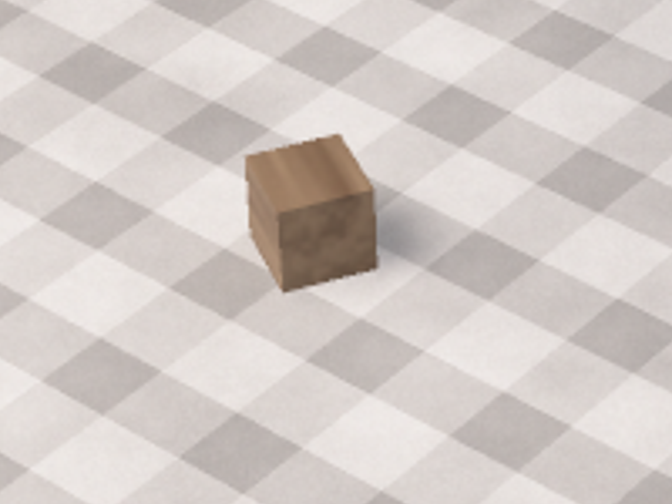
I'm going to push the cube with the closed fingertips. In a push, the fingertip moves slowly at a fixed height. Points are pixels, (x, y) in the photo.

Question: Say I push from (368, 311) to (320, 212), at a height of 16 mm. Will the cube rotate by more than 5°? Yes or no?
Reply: No
